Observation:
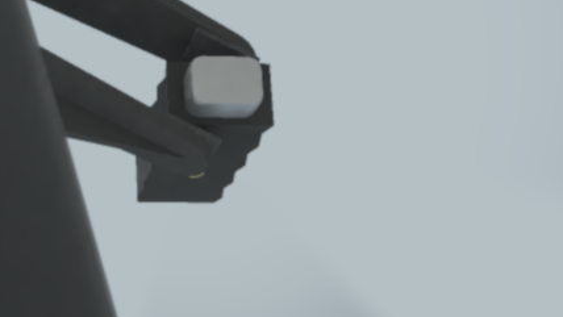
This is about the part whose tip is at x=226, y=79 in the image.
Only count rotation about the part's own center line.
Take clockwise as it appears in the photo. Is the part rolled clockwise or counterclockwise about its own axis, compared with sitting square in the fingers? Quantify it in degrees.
Counterclockwise, 27°

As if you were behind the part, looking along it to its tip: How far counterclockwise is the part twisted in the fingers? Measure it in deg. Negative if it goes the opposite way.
-27

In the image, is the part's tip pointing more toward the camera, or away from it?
Toward
